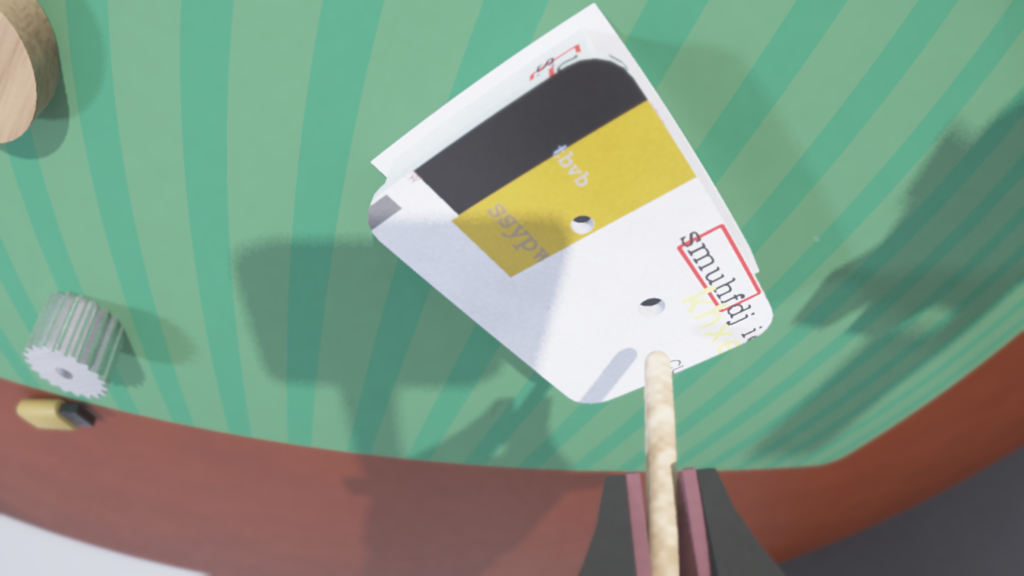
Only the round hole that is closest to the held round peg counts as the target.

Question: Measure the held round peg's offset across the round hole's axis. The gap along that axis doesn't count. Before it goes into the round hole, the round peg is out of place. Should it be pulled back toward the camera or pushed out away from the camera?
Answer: Pulled back

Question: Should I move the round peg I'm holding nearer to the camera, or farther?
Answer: I should move it nearer.

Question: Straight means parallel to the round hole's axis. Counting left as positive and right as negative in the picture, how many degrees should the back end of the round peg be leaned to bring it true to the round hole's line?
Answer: -6.0°

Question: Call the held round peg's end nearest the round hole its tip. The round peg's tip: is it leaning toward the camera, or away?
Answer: away

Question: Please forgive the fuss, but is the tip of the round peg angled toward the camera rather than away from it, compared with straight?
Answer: No

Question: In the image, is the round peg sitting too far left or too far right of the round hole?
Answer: Left

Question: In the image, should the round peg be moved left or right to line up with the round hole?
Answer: Right
